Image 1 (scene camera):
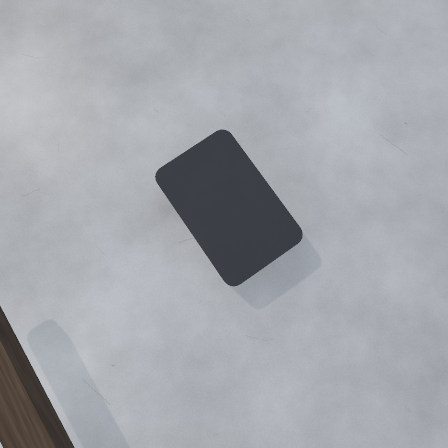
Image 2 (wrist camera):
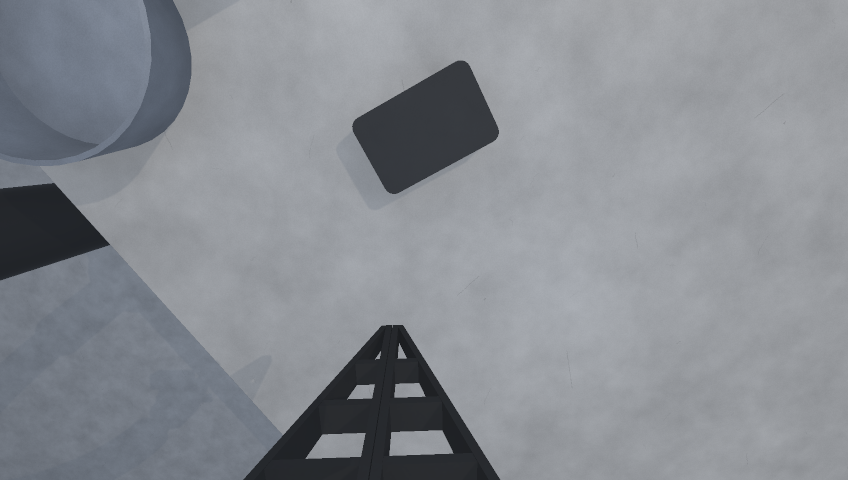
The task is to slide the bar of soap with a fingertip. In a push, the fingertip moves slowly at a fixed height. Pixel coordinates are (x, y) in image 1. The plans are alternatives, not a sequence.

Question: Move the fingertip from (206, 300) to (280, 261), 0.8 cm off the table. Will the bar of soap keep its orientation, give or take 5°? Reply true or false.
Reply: false

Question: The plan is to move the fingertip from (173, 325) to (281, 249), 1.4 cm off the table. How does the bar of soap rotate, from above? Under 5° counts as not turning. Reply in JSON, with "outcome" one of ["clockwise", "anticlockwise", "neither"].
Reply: {"outcome": "anticlockwise"}

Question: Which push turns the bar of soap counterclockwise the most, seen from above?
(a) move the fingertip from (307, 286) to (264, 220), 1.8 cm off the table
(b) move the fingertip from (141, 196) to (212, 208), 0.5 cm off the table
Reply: (a)
